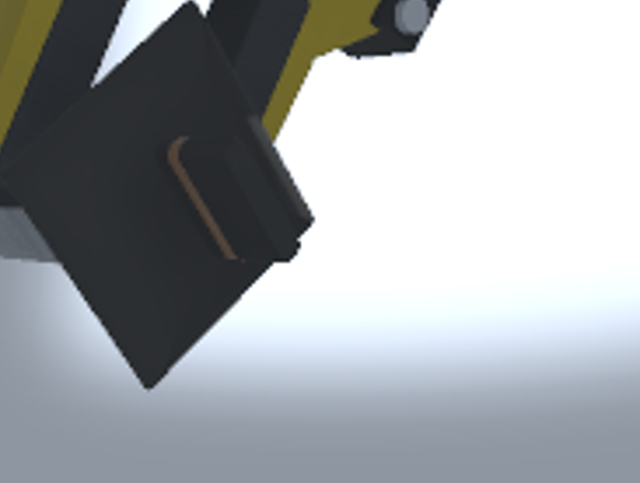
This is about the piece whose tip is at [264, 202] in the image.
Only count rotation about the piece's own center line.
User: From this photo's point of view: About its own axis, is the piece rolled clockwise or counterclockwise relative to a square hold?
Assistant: clockwise
